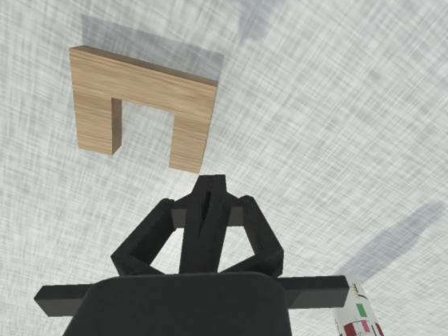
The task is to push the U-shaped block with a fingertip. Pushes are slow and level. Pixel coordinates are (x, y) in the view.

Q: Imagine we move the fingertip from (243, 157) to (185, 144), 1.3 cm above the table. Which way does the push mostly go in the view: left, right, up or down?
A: left

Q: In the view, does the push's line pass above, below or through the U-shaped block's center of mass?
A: Below it

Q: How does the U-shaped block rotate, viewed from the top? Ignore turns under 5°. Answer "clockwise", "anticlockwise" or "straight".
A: clockwise
